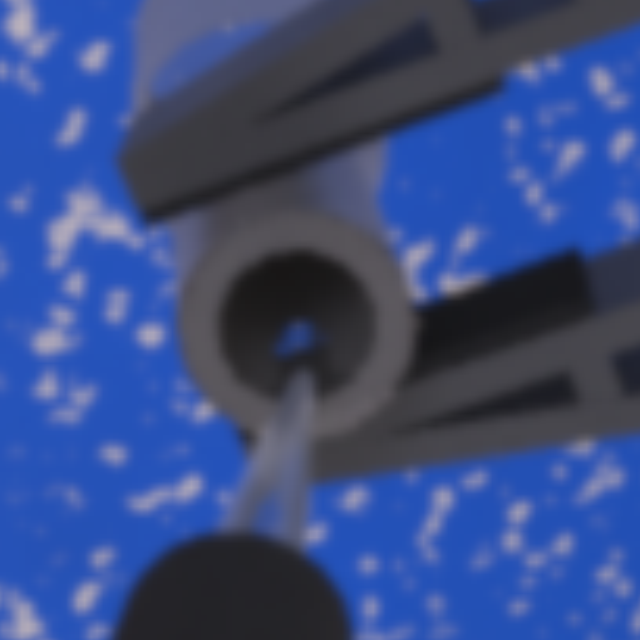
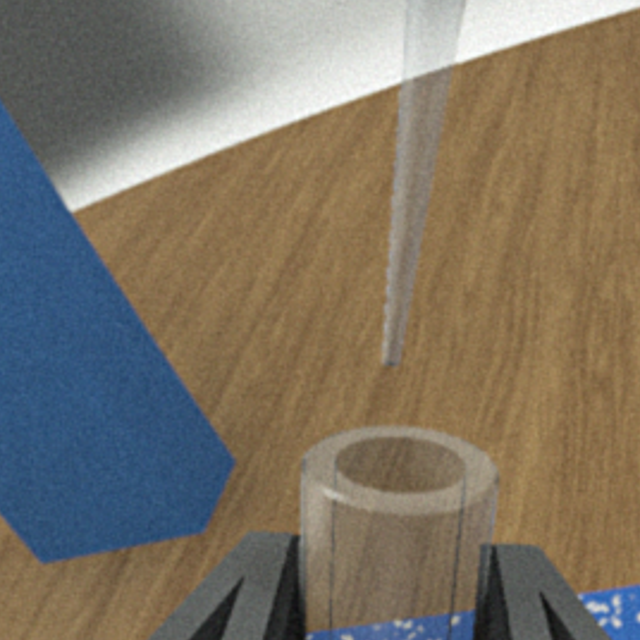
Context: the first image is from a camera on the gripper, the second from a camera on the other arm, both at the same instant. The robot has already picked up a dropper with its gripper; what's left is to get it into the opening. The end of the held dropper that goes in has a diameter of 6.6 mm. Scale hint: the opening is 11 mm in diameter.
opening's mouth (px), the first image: (296, 326)
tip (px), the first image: (302, 380)
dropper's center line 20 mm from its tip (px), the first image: (280, 466)
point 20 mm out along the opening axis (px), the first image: (312, 406)
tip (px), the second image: (390, 363)
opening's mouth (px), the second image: (401, 463)
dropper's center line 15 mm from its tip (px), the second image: (413, 177)
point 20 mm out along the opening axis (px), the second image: (417, 225)
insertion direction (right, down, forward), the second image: [-0.07, 0.89, 0.44]
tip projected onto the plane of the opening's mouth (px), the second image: (384, 459)
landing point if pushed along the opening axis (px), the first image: (296, 347)
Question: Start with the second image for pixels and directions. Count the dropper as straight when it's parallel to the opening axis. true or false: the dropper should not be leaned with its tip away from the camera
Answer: false
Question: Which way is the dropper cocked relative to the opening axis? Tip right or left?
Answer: left
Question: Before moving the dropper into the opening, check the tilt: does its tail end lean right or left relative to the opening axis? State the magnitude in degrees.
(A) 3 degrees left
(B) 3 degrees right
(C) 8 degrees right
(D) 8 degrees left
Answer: B
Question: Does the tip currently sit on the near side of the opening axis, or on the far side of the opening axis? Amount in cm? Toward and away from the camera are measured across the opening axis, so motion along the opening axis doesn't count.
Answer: far side, 0.06 cm
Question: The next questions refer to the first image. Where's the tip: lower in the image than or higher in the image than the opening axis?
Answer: lower
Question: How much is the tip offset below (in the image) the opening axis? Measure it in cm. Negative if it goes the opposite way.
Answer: 0.15
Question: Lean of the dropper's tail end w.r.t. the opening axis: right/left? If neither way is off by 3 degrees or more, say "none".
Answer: left
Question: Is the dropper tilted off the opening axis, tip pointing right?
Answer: yes
